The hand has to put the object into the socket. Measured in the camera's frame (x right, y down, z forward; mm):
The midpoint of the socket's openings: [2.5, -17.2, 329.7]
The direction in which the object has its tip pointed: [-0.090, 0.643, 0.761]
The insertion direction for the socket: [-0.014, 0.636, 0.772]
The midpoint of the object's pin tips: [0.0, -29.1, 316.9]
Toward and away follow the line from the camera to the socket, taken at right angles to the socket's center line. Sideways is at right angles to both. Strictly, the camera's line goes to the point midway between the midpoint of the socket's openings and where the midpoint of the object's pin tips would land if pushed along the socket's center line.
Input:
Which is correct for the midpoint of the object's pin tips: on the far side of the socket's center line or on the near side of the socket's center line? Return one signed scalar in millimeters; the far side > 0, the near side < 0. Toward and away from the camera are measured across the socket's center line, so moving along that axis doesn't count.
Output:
1

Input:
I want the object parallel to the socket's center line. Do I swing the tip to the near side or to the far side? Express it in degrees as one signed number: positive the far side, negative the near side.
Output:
1

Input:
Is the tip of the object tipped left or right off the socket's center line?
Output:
Left

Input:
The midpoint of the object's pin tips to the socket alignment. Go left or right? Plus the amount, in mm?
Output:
3 mm right
